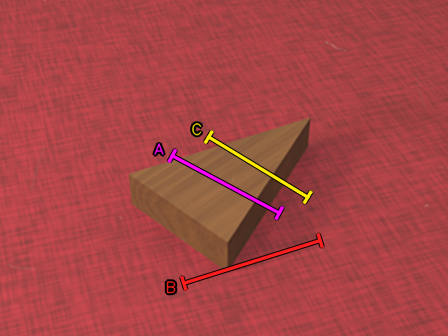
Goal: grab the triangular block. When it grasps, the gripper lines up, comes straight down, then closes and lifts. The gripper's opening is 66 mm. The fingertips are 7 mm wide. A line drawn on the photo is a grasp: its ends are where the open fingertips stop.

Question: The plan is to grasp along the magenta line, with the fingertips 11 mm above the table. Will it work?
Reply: Yes
